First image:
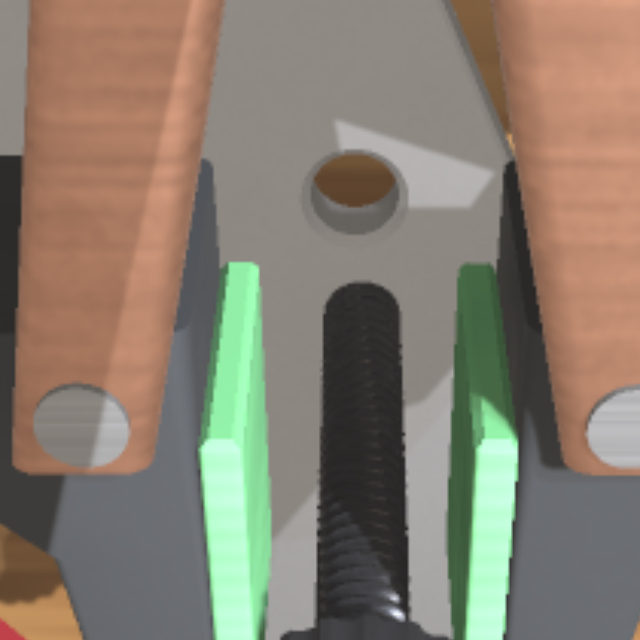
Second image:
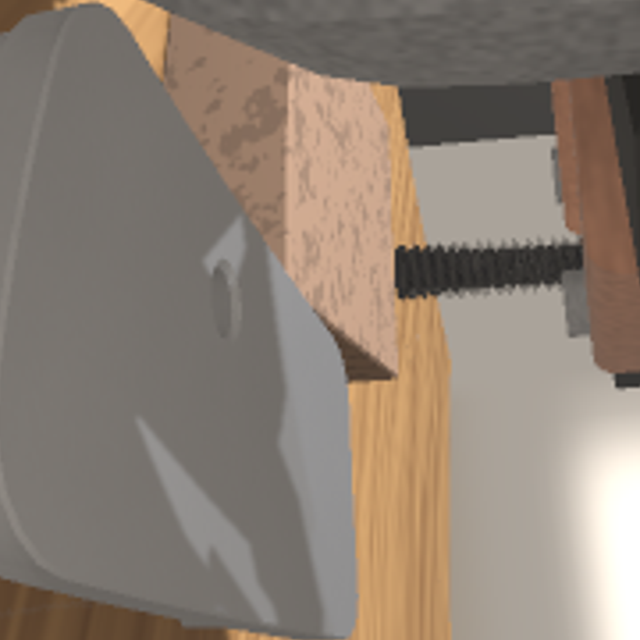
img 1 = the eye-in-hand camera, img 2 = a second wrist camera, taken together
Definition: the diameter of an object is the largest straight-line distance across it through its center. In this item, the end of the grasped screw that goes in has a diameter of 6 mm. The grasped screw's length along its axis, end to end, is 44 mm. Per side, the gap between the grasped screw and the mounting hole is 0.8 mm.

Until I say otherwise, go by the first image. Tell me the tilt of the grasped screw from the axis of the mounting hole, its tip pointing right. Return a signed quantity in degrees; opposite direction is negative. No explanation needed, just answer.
0.0
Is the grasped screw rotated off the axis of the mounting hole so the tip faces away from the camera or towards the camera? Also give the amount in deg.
2.8° towards
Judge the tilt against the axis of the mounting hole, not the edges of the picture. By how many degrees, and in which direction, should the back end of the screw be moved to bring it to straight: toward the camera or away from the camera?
2.8°, toward the camera
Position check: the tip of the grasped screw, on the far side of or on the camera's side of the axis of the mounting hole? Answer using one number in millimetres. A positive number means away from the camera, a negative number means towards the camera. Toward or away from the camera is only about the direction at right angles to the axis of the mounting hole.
-1.1
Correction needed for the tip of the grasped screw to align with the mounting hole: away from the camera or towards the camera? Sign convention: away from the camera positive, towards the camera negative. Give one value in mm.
+1.1
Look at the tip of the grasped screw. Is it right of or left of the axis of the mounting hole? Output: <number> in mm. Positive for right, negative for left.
+0.6
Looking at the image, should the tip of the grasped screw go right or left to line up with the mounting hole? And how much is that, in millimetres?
0.6 mm left
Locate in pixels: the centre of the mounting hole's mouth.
(354, 199)
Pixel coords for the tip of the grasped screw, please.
(362, 312)
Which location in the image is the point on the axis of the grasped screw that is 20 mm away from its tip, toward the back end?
(362, 485)
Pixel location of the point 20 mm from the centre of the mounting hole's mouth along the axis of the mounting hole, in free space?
(354, 328)
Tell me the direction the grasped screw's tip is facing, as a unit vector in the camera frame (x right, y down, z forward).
[-0.02, -0.72, 0.69]
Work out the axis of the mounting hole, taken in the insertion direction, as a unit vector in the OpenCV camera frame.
[-0.02, -0.69, 0.72]
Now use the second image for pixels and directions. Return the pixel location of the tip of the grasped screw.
(397, 273)
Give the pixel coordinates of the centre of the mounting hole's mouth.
(226, 301)
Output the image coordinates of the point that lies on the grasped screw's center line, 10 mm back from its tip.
(492, 268)
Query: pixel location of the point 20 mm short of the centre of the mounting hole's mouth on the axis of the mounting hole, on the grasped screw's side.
(404, 284)
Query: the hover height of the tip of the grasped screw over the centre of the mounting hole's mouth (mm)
19.4
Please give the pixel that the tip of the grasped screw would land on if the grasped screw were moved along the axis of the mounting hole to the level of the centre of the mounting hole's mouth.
(224, 290)
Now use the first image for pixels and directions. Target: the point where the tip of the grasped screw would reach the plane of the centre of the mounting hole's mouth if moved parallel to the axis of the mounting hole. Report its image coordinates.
(361, 188)
